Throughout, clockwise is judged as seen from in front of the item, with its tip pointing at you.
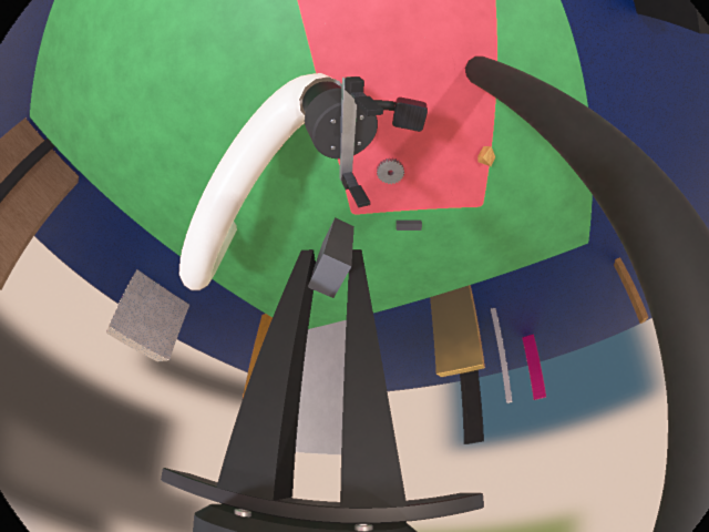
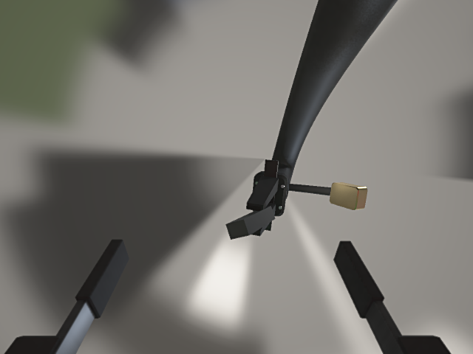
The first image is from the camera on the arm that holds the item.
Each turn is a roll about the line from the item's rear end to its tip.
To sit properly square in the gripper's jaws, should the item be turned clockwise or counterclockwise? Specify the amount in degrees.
27° clockwise

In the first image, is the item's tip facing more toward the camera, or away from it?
Away
